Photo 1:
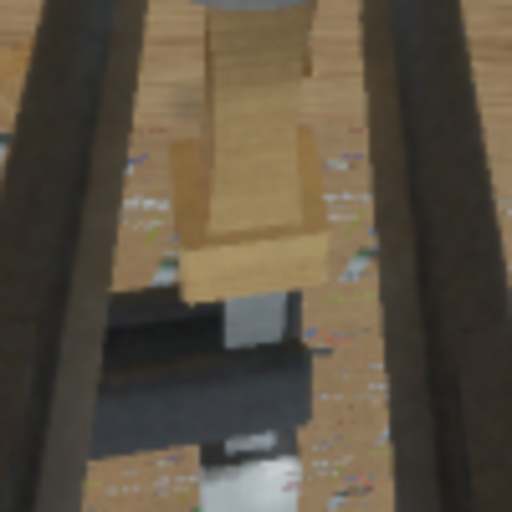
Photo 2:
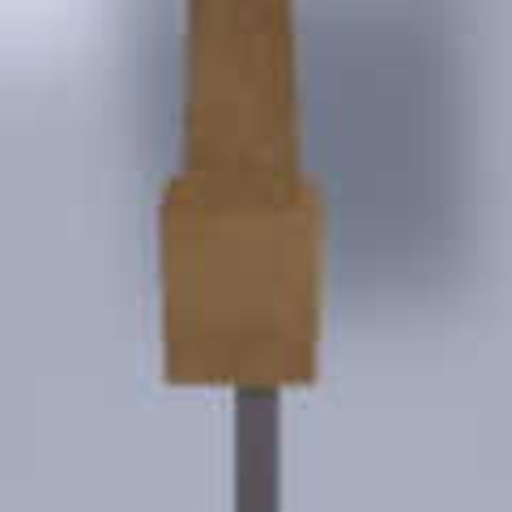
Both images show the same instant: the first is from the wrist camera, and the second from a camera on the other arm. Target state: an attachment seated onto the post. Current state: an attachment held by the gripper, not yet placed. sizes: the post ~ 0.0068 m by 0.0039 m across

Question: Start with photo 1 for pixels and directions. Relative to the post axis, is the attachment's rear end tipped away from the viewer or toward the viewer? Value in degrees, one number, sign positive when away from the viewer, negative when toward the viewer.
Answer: 0
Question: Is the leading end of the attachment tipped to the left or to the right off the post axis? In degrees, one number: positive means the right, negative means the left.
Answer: 0
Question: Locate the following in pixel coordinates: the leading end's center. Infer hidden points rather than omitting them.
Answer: [246, 242]
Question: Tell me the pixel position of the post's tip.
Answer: [254, 262]
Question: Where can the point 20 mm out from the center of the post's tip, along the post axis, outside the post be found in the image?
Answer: [257, 181]
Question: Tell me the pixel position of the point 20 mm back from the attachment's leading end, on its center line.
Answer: [249, 157]
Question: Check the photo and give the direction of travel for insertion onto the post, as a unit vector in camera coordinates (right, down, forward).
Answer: [-0.04, 0.61, 0.79]
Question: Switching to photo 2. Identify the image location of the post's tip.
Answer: [257, 383]
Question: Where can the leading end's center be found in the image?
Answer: [241, 357]
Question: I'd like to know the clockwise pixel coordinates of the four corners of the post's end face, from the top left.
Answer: [235, 370], [279, 371], [280, 397], [234, 397]
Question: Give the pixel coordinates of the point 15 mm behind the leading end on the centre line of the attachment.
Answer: [241, 177]
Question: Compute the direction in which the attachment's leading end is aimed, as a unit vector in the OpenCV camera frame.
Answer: [-0.01, 0.88, 0.48]
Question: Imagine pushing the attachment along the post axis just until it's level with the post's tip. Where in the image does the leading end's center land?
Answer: [241, 386]
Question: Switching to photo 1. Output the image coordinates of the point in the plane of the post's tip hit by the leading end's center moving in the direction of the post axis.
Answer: [246, 252]
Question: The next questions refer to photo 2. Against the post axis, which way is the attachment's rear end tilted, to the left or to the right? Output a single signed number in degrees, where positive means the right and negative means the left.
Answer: 0
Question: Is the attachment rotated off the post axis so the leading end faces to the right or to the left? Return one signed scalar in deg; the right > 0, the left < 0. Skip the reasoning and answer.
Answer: 0
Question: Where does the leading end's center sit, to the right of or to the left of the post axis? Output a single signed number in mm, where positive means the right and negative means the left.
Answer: -1
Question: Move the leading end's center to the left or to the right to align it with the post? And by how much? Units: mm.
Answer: 1 mm right
